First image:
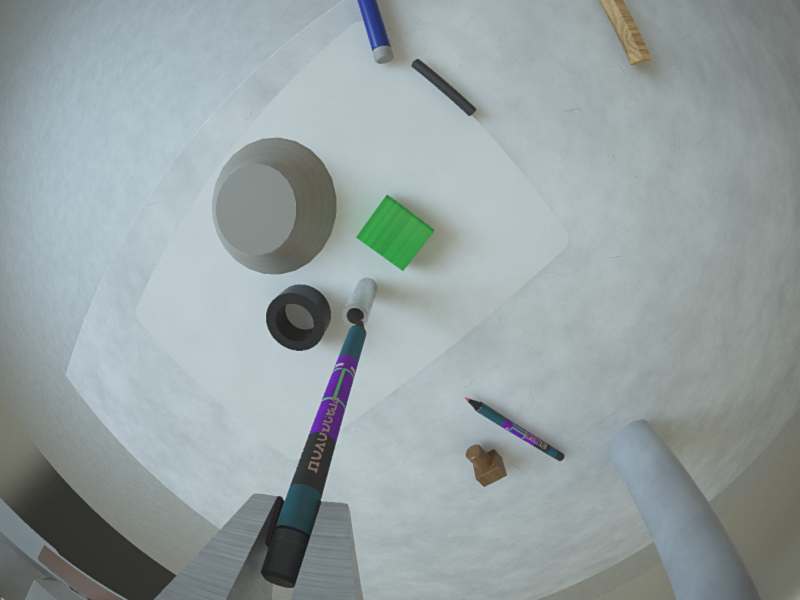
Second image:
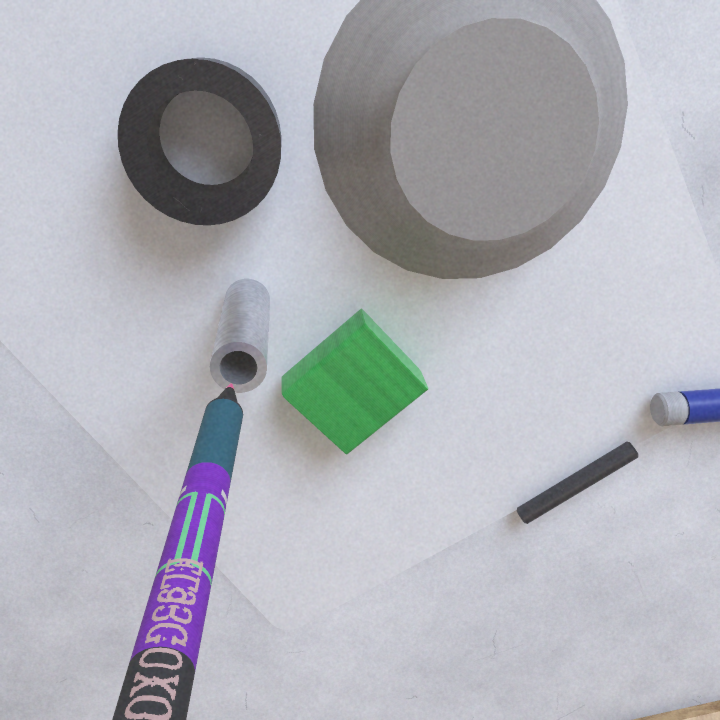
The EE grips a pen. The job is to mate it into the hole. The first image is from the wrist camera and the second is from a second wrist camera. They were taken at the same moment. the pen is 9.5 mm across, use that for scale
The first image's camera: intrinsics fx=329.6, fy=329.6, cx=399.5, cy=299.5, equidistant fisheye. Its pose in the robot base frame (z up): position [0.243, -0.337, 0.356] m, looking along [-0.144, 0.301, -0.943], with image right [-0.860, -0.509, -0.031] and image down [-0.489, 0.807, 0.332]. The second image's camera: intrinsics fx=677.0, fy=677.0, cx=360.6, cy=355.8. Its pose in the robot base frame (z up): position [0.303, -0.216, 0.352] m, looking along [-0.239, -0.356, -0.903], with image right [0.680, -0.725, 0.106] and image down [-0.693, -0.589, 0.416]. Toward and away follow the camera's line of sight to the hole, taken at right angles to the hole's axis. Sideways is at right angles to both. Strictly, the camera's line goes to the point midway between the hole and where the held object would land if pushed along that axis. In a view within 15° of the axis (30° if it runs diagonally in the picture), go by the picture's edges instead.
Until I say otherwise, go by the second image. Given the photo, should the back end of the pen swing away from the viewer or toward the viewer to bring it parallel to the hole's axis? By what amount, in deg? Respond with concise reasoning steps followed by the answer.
If it were straight, the pen would be seen about 27° from end-on
It's seen about 27° from end-on
Its back end leans 27 - 27 = 0°
So: 0°
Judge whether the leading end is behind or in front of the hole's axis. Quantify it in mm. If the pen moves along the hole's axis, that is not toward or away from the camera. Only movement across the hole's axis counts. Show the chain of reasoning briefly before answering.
The second image: leading end at [231, 385], hole at [238, 367]
The first image: leading end at [362, 319], hole at [355, 316]
Let g be the gap along the axis, d the offset away from the second image's camera, and s the offset to the right in the second image
s ≈ -1.3 mm
In the second image it looks 4.9 mm out along the axis: 0.43 g + 0.9 d + 0.01 s = 4.9
In the first image it looks 0.4 mm out along the axis: 0.41 g - 0.38 d - 0.83 s = 0.4
Solving: g = 2.4 mm, d = 4.3 mm
So: Behind, 4.3 mm
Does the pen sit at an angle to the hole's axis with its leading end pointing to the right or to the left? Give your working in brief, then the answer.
Leading end at [231, 385]
50 mm back along its center line: [205, 492]
If it were straight, that would be at [214, 495]
The difference has a component of 9.9 px to the left
At about 4.97 px/mm, that's 9.9 / 4.97 = 2.0 mm
Its back end leans asin(2.0 / 50) = 2° that way, so its leading end points to the right
So: Right
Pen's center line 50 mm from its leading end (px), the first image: [345, 368]
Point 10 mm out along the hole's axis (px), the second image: [236, 384]
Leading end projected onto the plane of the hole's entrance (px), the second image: [231, 381]
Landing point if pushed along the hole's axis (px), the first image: [362, 318]
